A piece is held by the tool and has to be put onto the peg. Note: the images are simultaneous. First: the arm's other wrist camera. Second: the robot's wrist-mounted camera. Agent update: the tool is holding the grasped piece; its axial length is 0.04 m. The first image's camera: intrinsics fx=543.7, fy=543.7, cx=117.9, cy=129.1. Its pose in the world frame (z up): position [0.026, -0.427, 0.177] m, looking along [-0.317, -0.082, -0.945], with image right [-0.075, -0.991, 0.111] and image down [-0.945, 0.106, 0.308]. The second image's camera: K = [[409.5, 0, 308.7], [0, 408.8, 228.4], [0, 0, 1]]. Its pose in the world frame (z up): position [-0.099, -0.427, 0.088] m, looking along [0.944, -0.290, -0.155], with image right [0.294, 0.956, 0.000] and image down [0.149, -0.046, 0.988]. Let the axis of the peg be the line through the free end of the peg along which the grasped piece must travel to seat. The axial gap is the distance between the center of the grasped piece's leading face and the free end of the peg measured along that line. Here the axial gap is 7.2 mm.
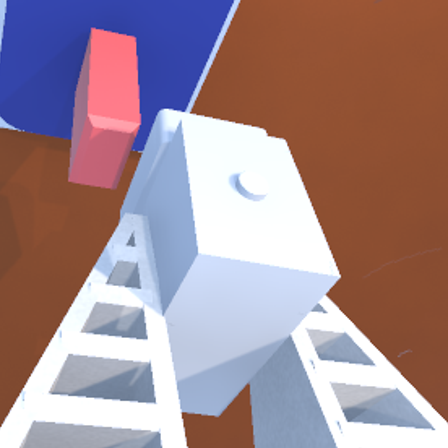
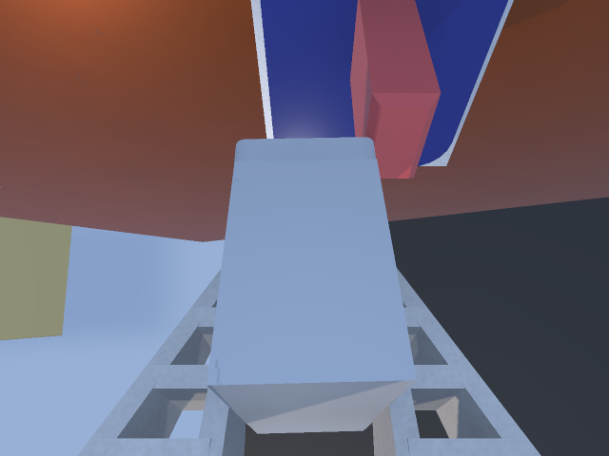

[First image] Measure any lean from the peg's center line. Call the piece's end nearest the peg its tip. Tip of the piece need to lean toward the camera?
Yes
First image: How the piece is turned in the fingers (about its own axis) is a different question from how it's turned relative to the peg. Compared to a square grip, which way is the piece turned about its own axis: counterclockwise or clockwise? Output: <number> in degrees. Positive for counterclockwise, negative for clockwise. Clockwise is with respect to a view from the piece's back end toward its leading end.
0
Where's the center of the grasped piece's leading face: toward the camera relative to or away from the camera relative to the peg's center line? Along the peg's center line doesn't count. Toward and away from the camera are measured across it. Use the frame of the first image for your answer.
toward
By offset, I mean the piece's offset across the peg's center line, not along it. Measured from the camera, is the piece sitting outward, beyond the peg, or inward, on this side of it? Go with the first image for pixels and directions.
Inward
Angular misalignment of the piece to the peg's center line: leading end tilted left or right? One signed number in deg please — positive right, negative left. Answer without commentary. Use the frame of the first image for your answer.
1
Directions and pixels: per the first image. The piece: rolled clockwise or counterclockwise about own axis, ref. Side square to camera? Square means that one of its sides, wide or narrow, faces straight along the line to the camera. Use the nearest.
clockwise
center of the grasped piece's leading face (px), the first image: (188, 175)
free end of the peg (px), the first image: (102, 159)
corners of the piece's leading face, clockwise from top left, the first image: (159, 106), (268, 128), (210, 231), (118, 215)
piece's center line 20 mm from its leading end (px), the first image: (197, 249)
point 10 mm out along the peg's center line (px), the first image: (101, 192)
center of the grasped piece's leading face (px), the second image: (305, 197)
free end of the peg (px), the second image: (396, 146)
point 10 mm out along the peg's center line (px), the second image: (402, 186)
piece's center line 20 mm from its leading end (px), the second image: (307, 290)
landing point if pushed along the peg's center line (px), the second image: (305, 170)
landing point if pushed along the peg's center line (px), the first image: (184, 152)
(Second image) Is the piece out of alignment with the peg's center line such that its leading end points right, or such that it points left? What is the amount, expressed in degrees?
1° left
